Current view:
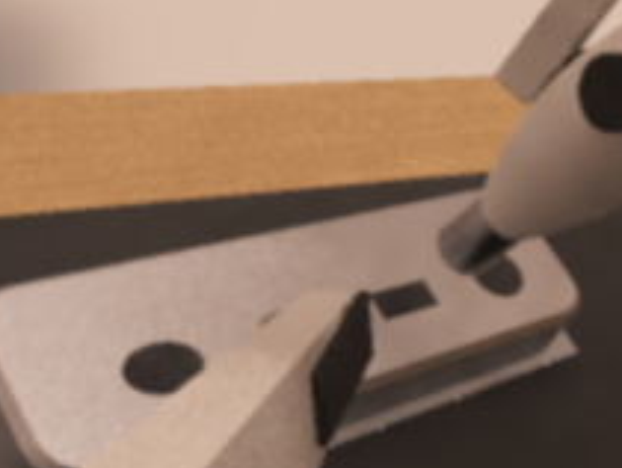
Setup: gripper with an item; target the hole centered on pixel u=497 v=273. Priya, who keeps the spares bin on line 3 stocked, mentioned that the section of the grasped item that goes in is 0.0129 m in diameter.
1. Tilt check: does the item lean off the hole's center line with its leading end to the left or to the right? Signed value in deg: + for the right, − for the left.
-11
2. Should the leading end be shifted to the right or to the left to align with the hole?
right
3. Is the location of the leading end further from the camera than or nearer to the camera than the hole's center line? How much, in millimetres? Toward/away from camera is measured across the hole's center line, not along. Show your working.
Leading end at (461, 250), hole at (497, 273)
Gap along the axis ≈ 24.2 mm
Pushed straight in, it lands at (414, 315)
Its miss has a component of 82.2 px nearer to the camera
Scale that way ≈ 3.03 px/mm
Offset = 82.2 / 3.03 = 27.1 mm
Final answer: 27.1 mm nearer
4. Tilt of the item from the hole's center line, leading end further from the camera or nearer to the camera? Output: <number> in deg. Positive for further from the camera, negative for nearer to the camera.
+1
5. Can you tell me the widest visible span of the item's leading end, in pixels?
57
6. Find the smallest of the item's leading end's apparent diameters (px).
39
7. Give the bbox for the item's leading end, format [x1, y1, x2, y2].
[436, 225, 484, 275]
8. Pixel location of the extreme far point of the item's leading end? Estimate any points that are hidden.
(473, 235)
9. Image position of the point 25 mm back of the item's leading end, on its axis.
(532, 191)
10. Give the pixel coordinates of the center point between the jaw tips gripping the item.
(595, 152)
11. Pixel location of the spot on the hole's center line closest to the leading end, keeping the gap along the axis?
(543, 211)
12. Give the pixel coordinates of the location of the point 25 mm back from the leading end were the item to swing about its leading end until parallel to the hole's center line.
(514, 175)
